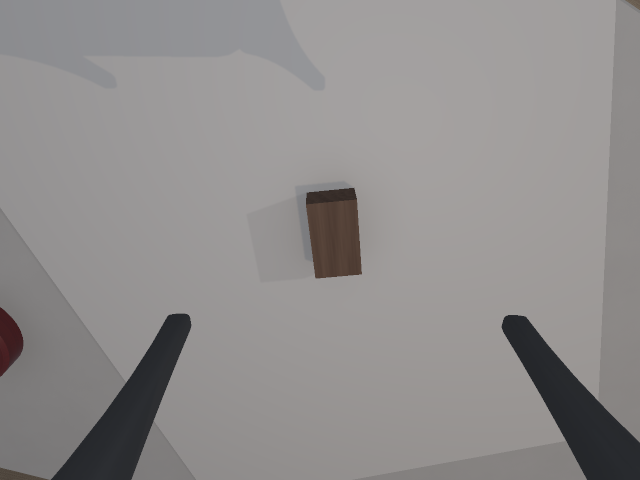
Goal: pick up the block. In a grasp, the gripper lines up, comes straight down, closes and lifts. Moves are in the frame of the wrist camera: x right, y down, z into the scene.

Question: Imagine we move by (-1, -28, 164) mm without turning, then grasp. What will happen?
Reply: It's held firmly, and lifts cleanly.
